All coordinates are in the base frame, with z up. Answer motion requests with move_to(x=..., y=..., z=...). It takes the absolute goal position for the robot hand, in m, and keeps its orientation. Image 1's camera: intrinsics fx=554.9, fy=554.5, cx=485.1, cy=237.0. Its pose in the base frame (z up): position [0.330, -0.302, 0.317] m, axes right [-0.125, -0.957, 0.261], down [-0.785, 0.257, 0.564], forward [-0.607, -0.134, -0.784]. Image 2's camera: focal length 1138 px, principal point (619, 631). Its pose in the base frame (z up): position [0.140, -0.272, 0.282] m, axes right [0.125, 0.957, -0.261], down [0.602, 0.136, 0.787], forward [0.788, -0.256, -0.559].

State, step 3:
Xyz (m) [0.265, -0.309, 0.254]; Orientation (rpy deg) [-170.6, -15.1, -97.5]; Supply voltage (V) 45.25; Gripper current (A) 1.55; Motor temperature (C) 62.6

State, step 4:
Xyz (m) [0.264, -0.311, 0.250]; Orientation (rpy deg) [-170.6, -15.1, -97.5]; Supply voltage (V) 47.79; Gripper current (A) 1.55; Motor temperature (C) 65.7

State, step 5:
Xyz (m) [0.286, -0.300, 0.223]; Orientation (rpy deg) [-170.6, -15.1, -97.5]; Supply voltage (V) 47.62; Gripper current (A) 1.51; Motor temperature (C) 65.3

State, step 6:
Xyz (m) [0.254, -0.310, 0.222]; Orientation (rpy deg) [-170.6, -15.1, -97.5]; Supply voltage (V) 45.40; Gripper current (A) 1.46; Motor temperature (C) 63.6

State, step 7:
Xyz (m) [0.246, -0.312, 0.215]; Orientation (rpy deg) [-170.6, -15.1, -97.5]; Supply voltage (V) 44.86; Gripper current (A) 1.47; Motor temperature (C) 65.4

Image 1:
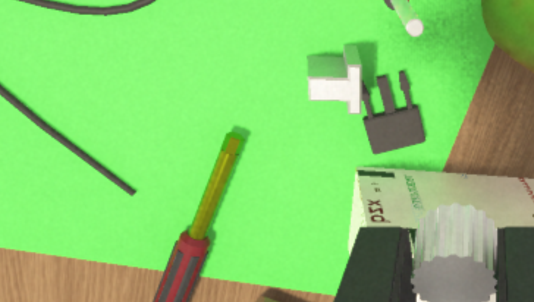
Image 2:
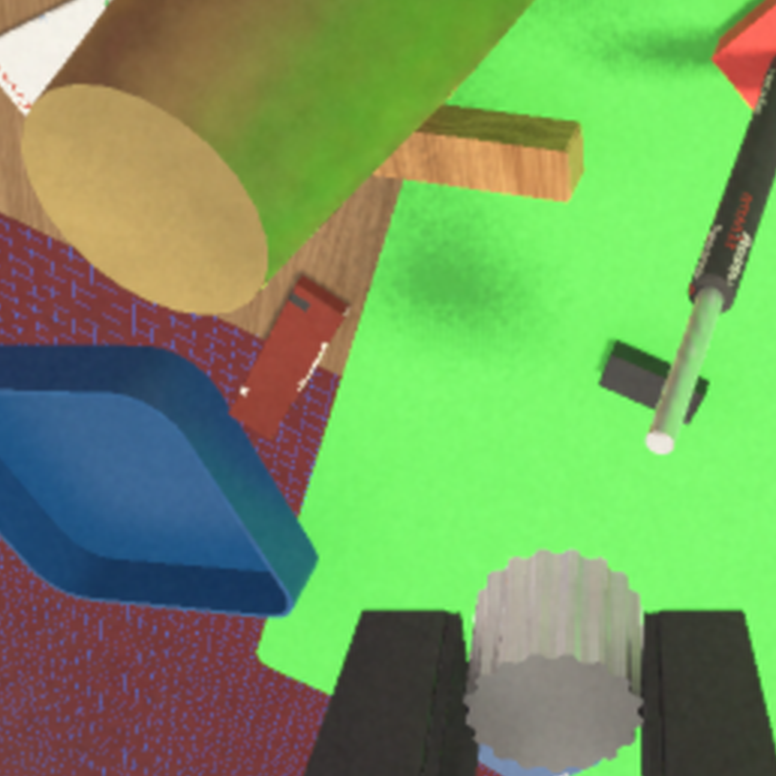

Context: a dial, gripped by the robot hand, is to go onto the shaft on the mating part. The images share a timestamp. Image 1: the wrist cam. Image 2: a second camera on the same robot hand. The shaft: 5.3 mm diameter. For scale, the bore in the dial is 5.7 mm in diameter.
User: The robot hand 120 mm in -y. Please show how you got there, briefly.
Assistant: Now at [0.246, -0.312, 0.215]
Move by [0.000, -0.120, 0.000]
x: 0.246 + 0.000 = 0.246
y: -0.312 - 0.120 = -0.432
z: 0.215 + 0.000 = 0.215
=> move_to(x=0.246, y=-0.432, z=0.215)
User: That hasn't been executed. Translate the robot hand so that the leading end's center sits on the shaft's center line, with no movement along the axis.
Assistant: move_to(x=0.279, y=-0.319, z=0.215)
